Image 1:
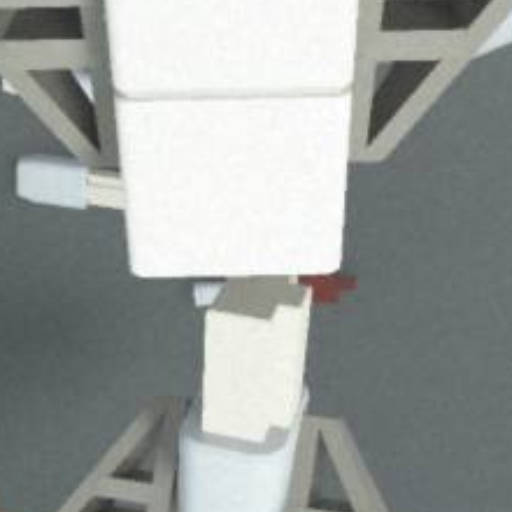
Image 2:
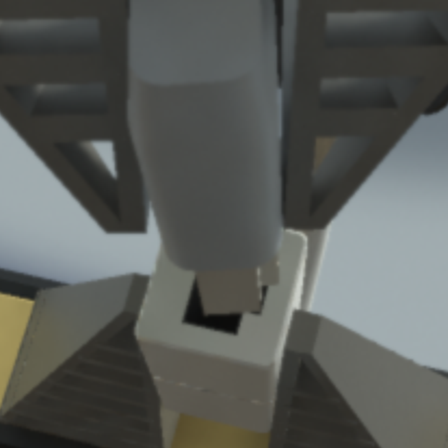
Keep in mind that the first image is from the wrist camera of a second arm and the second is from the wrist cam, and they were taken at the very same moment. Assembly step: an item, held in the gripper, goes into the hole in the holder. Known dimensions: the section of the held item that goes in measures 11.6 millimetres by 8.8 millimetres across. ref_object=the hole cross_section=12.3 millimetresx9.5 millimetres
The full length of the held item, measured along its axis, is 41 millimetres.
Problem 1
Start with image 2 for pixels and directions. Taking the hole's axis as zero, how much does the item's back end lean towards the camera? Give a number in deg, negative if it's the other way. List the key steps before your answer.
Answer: Tip at [232, 269]
30 mm back along its center line: [208, 103]
If it were straight, that would be at [222, 123]
The difference has a component of 22.6 px further from the camera
At about 10.34 px/mm, that's 22.6 / 10.34 = 2.2 mm
Its back end leans asin(2.2 / 30) = 4° that way, so its tip points nearer to the camera
=> -4
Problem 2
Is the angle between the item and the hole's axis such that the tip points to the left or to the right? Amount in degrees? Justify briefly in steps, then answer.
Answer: Tip at [232, 269]
30 mm back along its center line: [208, 103]
If it were straight, that would be at [222, 123]
The difference has a component of 11.9 px to the left
At about 11.64 px/mm, that's 11.9 / 11.64 = 1.0 mm
Its back end leans asin(1.0 / 30) = 2° that way, so its tip points to the right
=> right, 2°
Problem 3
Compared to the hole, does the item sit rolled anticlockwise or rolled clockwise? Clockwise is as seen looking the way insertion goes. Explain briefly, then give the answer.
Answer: Across its tip, its midline runs from [195, 271] to [269, 267]
Matched to the hole, that would run from [196, 262] to [268, 276]
So it's rolled about 16° anticlockwise
=> anticlockwise
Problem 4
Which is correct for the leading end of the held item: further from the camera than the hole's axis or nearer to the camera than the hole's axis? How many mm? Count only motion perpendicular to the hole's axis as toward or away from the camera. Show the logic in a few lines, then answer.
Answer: Image 2: tip at [232, 269], hole at [221, 285]
Image 1: tip at [253, 288], hole at [234, 223]
Let g be the gap along the axis, d the offset away from image 2's camera, and s the offset to the right in image 2
s ≈ 1.5 mm
In image 2 it looks 1.7 mm out along the axis: 0.39 g + 0.92 d - 0.01 s = 1.7
In image 1 it looks 6.4 mm out along the axis: 0.87 g + 0.46 d + 0.16 s = 6.4
Solving: g = 7.9 mm, d = -1.5 mm
=> nearer, 1.5 mm
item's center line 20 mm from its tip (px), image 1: [244, 442]
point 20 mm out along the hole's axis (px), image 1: [236, 387]
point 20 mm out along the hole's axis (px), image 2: [213, 209]
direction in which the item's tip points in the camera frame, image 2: [0.10, 0.29, 0.95]
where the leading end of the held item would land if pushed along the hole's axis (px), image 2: [234, 295]
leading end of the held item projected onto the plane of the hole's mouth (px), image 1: [253, 218]
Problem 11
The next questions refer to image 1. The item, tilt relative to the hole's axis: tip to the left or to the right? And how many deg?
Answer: right, 3°
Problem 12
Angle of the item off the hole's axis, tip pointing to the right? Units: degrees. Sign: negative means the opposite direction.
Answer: 3
